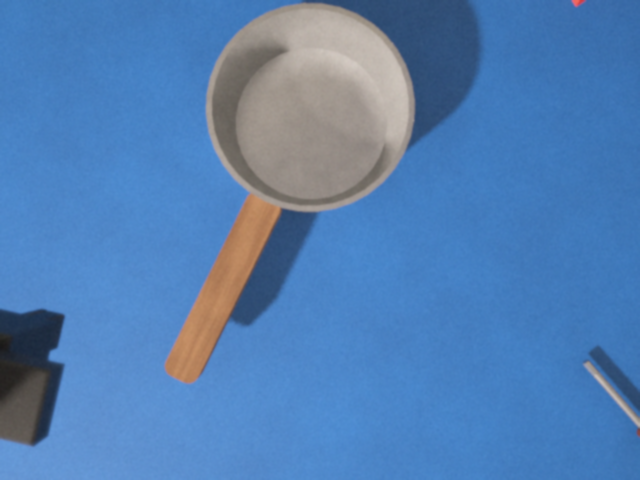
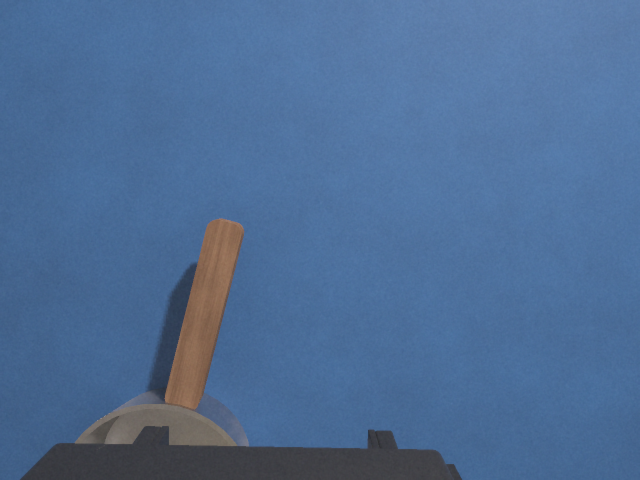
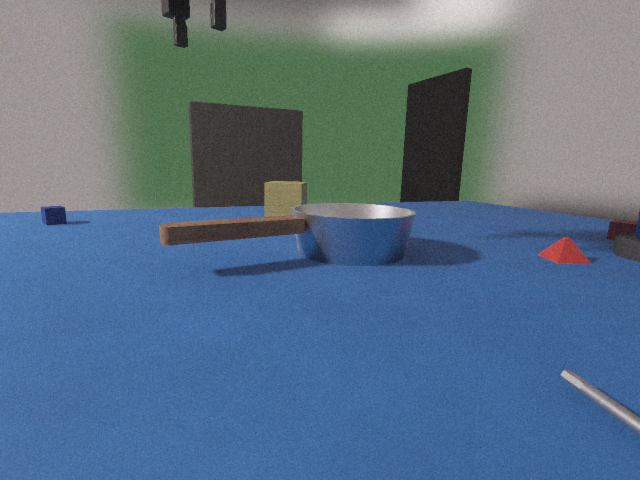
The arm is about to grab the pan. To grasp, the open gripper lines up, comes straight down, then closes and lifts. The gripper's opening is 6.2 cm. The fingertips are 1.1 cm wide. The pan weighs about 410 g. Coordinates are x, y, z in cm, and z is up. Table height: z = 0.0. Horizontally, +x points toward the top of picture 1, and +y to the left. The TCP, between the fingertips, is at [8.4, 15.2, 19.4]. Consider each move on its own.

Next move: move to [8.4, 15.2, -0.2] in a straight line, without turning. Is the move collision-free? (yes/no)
no

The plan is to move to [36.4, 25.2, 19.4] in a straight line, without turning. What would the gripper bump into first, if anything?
Nothing

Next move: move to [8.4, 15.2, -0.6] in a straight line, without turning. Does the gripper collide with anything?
Yes
